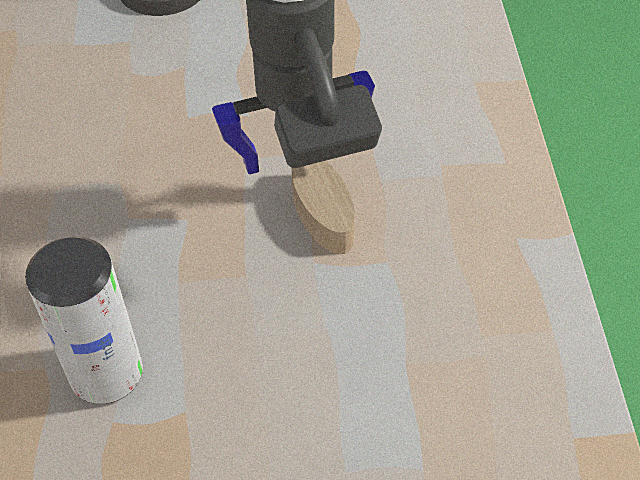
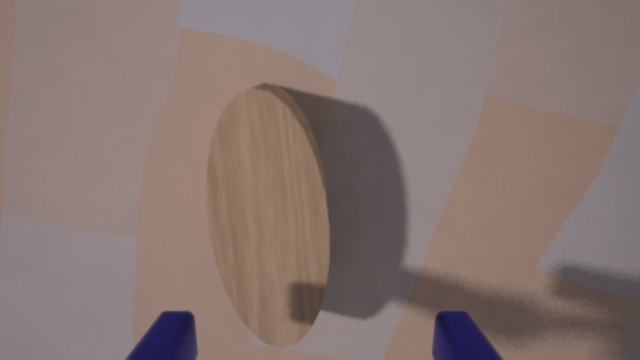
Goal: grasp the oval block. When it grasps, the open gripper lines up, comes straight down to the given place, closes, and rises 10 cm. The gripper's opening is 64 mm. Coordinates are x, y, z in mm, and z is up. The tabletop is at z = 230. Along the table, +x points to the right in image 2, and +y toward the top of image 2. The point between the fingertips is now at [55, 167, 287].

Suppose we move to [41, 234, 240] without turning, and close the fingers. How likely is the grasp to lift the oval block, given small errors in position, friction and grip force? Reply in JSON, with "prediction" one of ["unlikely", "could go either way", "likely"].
{"prediction": "unlikely"}

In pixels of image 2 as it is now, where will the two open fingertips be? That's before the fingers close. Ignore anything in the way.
[174, 72] and [366, 74]

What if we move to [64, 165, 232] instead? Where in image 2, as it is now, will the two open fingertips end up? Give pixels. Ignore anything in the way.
[256, 252] and [416, 252]

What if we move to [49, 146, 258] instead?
[206, 334] and [388, 334]

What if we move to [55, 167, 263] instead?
[217, 287] and [413, 288]

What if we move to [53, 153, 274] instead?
[204, 348] and [411, 348]

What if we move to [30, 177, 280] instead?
[108, 289] and [339, 289]
